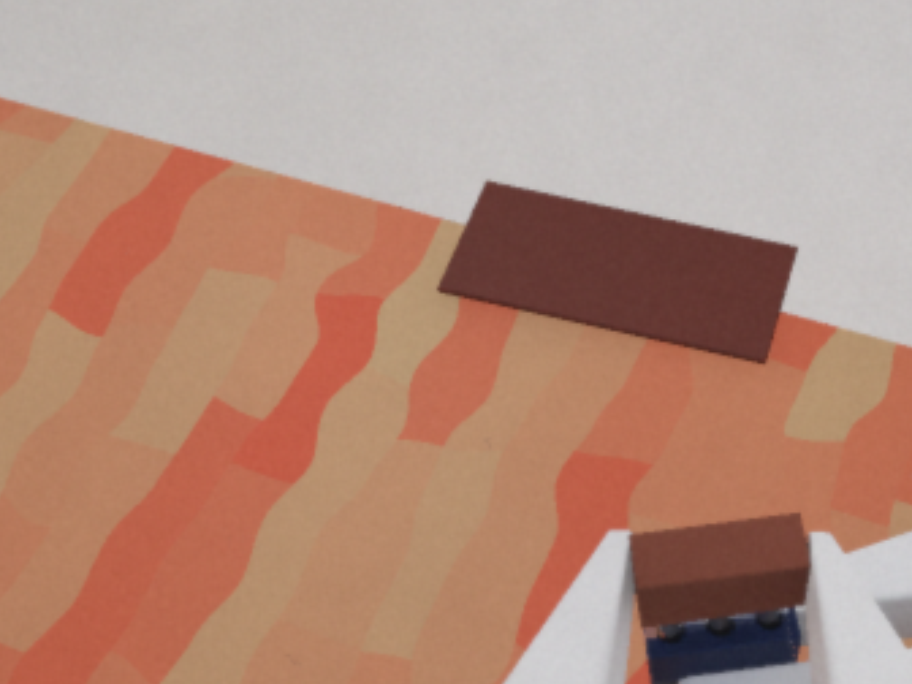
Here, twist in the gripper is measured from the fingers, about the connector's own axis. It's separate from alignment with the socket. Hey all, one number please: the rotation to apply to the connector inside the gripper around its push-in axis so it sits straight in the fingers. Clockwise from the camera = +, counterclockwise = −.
9°
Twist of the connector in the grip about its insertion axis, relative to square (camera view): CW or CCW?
CCW
